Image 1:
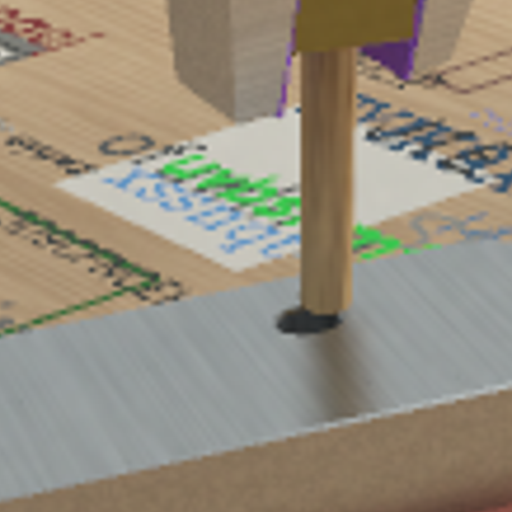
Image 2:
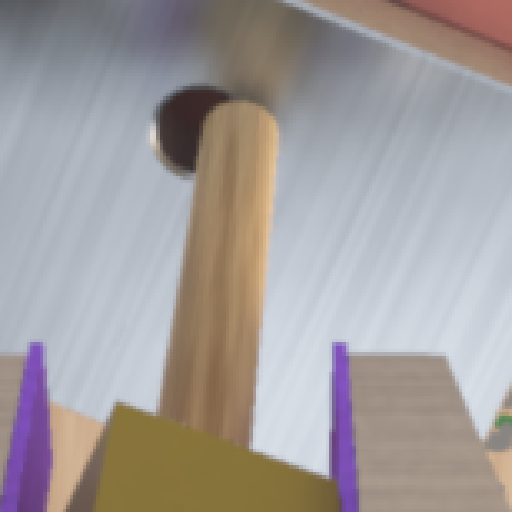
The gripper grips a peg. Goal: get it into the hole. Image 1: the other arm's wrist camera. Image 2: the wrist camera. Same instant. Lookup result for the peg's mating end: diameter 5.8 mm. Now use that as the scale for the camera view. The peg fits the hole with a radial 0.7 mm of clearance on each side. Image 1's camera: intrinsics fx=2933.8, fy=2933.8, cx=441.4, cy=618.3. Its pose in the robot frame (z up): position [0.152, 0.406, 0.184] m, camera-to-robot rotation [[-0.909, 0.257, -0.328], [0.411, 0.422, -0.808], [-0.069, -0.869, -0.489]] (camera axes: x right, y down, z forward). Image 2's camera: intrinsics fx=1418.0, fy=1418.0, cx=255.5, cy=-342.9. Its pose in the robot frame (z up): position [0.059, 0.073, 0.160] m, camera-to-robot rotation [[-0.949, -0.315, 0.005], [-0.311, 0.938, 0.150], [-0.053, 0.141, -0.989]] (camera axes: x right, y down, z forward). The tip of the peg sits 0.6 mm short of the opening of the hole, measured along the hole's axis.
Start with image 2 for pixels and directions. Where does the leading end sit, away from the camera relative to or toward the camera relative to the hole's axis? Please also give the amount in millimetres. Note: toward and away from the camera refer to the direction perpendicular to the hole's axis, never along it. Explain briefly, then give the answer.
Image 2: leading end at [241, 129], hole at [200, 133]
Image 1: leading end at [325, 303], hole at [308, 319]
Let g be the gap along the axis, d the offset away from image 2's camera, and s the offset to the right in image 2
s ≈ 3.1 mm
In image 2 it looks -0.9 mm out along the axis: 0.46 g + 0.89 d - 0.03 s = -0.9
In image 1 it looks 1.6 mm out along the axis: 0.92 g - 0.35 d + 0.19 s = 1.6
Solving: g = 0.6 mm, d = -1.2 mm
=> Toward, 1.2 mm
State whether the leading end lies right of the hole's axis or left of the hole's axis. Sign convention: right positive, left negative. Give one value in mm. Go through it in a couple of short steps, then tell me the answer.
Leading end at [241, 129], hole at [200, 133]
Gap along the axis ≈ 0.6 mm
Pushed straight in, it lands at [241, 125]
Its miss has a component of 39.4 px right
Scale that way ≈ 12.85 px/mm
Offset = 39.4 / 12.85 = 3.1 mm
=> +3.1
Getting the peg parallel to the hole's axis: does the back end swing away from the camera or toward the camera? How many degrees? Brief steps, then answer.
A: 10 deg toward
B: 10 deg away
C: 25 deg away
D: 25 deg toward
If it were straight, the peg would be seen about 27° from end-on
It's seen about 37° from end-on
Its back end leans 37 - 27 = 10° away from the camera, so its leading end points toward the camera
=> A
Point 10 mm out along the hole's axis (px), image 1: [299, 234]
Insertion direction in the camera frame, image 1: [0.07, 0.87, 0.49]
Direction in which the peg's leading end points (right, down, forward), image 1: [-0.04, 0.79, 0.61]
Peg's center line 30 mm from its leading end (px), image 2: [199, 458]
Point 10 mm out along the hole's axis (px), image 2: [187, 200]
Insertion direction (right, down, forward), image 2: [0.05, -0.14, 0.99]
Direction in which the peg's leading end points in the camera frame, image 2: [0.07, -0.31, 0.95]
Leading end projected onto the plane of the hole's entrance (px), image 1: [326, 308]
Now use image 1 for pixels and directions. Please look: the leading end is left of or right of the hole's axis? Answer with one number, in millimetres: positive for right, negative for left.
+2.1
